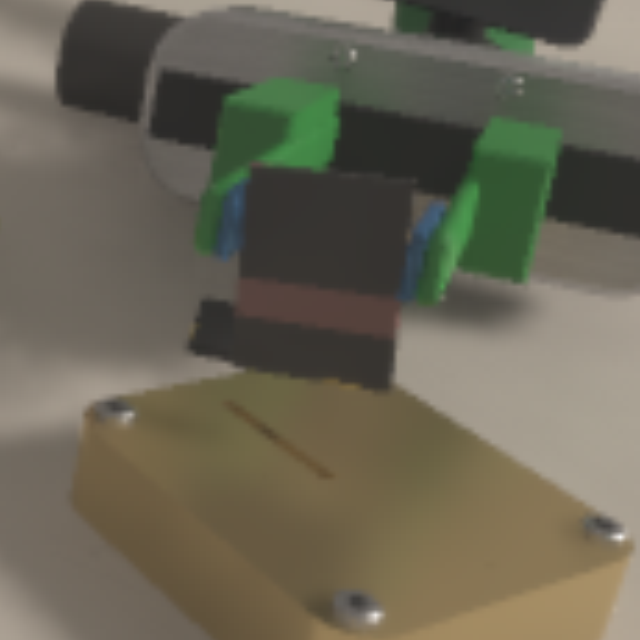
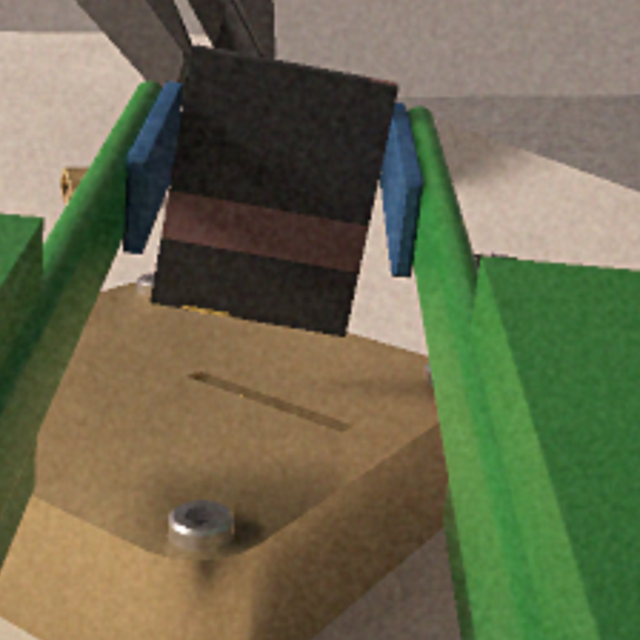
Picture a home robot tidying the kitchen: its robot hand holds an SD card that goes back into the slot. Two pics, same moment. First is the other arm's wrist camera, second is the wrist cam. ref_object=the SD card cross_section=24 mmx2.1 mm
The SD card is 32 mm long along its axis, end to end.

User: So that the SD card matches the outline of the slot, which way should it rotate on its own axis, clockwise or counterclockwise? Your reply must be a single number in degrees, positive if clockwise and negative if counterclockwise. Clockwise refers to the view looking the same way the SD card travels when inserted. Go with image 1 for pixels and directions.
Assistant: 35.4
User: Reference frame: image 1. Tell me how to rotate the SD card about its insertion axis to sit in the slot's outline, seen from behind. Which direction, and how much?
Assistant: Clockwise, 35.4 degrees
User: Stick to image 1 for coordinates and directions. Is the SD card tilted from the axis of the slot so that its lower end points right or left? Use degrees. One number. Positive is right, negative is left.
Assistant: 6.9
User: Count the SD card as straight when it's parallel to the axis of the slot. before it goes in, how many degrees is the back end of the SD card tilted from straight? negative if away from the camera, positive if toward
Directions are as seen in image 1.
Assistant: -6.0°
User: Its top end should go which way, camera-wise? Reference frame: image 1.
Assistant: Toward the camera.
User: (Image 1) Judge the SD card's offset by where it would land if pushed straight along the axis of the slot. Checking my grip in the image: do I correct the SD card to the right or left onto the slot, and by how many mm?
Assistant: Left, 2.9 mm
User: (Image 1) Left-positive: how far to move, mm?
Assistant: 2.9 mm
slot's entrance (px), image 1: (276, 438)
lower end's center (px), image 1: (310, 378)
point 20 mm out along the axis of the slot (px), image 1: (303, 322)
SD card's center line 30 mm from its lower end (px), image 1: (329, 185)
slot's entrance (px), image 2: (267, 400)
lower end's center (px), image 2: (248, 317)
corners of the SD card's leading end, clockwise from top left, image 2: (152, 296), (345, 330), (345, 338), (149, 304)
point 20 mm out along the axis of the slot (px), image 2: (275, 243)
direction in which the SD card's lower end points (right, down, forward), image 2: [-0.19, 0.96, 0.21]
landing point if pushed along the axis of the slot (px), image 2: (244, 402)
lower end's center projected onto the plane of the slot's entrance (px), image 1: (295, 441)
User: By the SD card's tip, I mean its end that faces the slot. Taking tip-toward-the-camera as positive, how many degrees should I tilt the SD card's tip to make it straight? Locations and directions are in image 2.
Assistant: 5.4 degrees
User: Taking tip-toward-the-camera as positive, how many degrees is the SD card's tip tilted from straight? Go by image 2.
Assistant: -5.4 degrees
